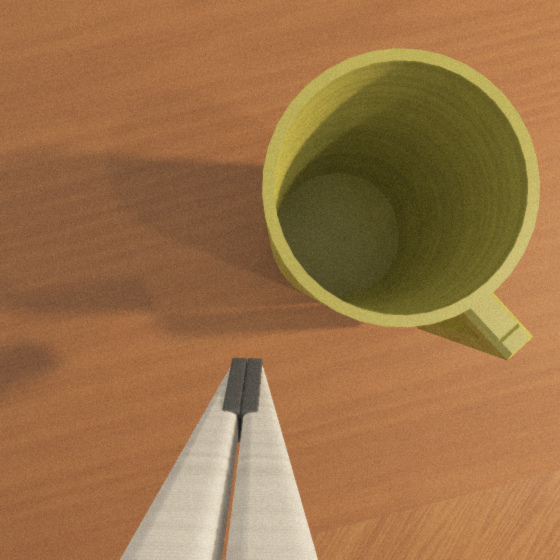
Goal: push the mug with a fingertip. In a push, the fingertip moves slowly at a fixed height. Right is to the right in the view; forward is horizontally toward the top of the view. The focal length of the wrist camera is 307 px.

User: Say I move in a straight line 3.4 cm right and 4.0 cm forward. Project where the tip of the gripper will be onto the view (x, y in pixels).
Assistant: (337, 268)

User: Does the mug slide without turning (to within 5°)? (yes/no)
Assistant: yes
